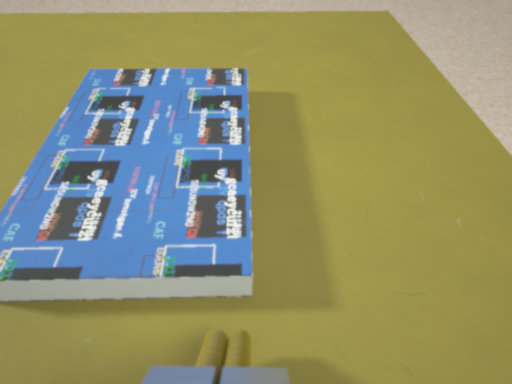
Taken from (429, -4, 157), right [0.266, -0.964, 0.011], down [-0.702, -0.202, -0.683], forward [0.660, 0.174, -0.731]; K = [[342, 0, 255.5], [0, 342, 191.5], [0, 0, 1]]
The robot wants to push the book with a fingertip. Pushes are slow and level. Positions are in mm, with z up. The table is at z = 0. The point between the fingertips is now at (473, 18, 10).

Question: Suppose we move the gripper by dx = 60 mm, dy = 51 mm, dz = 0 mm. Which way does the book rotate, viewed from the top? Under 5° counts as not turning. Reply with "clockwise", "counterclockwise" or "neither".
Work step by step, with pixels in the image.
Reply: The push goes from (228, 350) to (174, 213).
In the image, it goes mostly up.
The center of mass is at (150, 154).
The push's line passes through the center of mass.
Pushing up, through the center of mass, slides it with almost no turn.
Answer: neither

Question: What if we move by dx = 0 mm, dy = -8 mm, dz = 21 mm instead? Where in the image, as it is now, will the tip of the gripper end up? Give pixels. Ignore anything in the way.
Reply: (245, 336)
